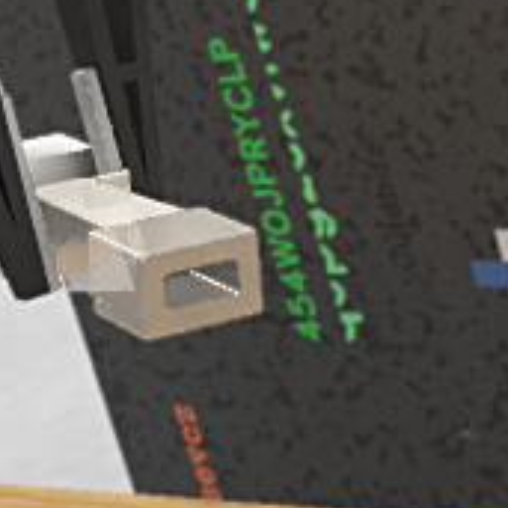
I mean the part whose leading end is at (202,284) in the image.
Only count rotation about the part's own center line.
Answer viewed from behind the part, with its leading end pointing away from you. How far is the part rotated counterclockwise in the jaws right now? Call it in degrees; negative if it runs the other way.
6
